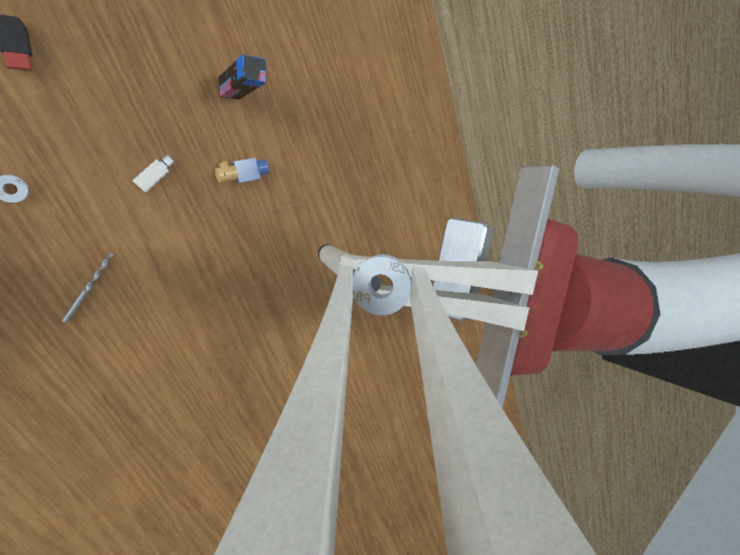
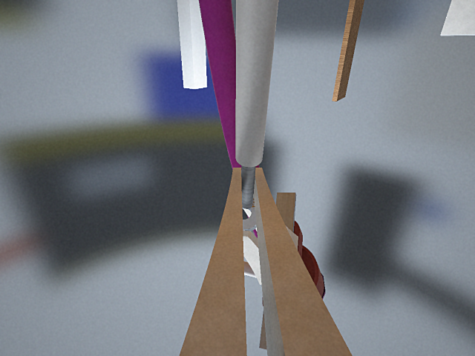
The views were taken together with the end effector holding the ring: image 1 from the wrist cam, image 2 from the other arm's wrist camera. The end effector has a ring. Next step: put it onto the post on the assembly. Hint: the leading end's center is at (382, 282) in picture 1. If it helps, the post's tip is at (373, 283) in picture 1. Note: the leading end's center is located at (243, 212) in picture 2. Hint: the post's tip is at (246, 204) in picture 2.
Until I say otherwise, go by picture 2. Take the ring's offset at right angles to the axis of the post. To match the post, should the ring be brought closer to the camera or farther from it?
Farther
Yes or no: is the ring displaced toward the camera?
Yes
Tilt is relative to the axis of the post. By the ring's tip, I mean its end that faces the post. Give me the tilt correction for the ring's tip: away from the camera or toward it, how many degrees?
Away from the camera, 21°
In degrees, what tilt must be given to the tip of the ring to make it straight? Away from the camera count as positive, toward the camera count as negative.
+21°
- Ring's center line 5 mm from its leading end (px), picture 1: (381, 285)
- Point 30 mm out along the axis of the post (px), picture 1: (400, 301)
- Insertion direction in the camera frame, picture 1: [-0.24, -0.15, 0.96]
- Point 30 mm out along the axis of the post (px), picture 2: (245, 234)
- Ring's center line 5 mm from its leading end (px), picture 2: (244, 214)
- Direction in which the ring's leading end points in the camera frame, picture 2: [-0.09, -0.39, -0.92]
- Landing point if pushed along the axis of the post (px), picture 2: (244, 208)
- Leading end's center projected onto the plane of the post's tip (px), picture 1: (380, 280)
